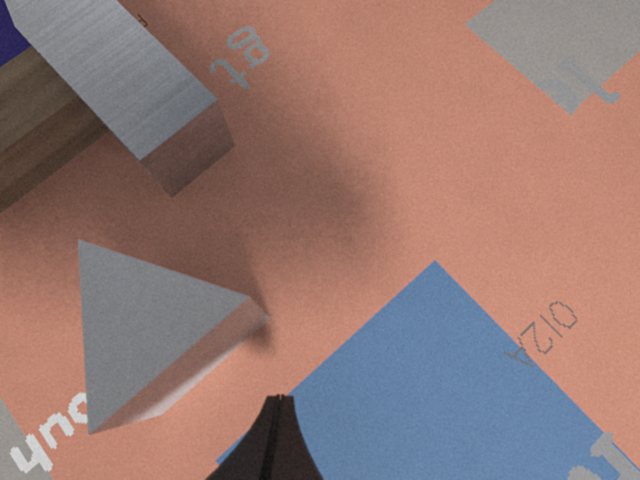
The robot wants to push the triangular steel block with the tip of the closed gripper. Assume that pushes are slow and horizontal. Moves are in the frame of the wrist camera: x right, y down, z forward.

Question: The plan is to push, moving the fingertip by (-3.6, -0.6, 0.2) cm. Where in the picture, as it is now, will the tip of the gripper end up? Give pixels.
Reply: (141, 376)

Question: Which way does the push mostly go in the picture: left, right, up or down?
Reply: left

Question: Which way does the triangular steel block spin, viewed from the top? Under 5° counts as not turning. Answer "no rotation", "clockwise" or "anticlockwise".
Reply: clockwise
